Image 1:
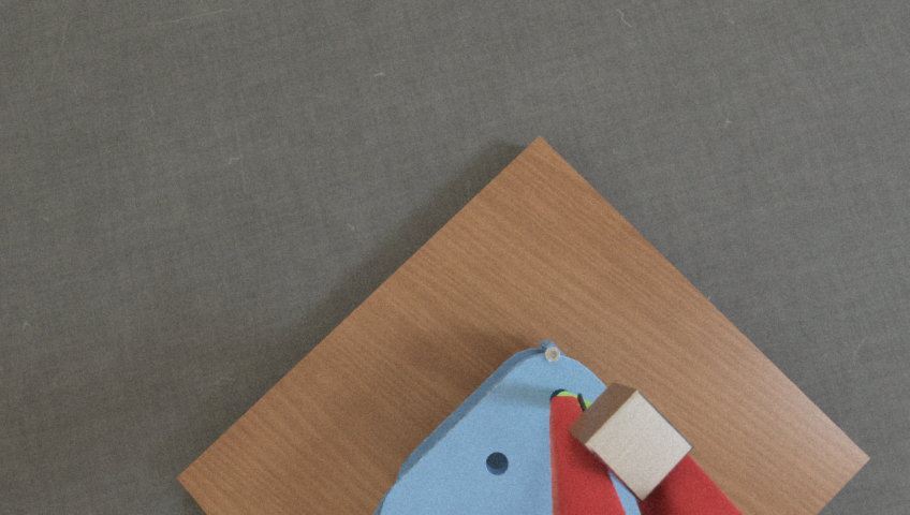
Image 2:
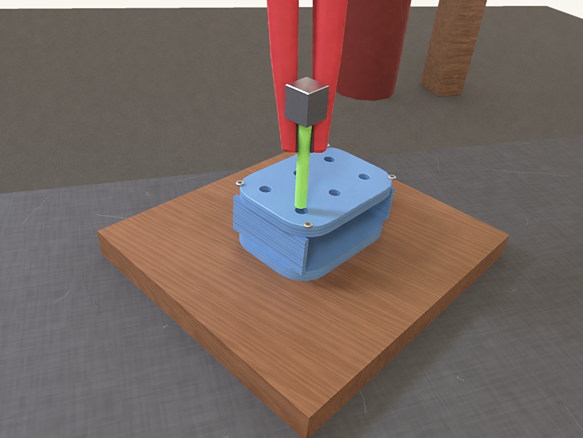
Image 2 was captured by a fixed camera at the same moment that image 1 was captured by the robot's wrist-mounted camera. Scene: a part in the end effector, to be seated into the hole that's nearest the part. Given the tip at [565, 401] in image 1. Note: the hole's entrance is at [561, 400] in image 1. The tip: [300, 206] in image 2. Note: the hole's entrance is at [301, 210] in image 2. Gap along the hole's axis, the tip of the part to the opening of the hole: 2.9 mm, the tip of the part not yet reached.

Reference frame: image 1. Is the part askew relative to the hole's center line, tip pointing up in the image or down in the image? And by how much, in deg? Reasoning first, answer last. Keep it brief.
Tip at [565, 401]
50 mm back along its center line: [607, 426]
If it were straight, that would be at [600, 434]
The difference has a component of 7.9 px up in the image
At about 4.4 px/mm, that's 7.9 / 4.4 = 1.8 mm
Its tail end leans asin(1.8 / 50) = 2° that way, so its tip points down in the image
Answer: Down, 2 degrees
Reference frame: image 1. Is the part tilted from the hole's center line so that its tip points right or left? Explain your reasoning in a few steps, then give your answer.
Tip at [565, 401]
50 mm back along its center line: [607, 426]
If it were straight, that would be at [600, 434]
The difference has a component of 7.6 px right
At about 4.29 px/mm, that's 7.6 / 4.29 = 1.8 mm
Its tail end leans asin(1.8 / 50) = 2° that way, so its tip points left
Answer: Left
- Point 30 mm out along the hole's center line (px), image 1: [578, 417]
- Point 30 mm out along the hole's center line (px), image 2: [306, 164]
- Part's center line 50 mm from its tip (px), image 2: [305, 126]
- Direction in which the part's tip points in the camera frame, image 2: [-0.04, 0.80, 0.60]
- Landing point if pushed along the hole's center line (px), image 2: [300, 210]
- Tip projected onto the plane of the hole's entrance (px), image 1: [563, 400]
